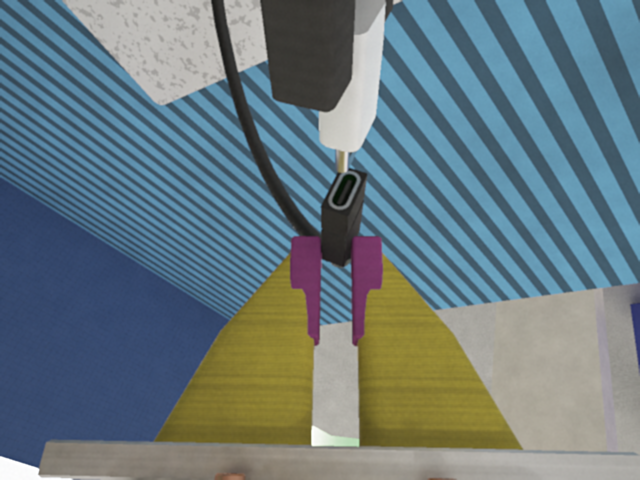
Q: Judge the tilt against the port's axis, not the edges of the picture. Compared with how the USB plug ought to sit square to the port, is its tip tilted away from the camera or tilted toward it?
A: Toward it
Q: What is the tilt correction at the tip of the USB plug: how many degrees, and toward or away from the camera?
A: 6° away from the camera
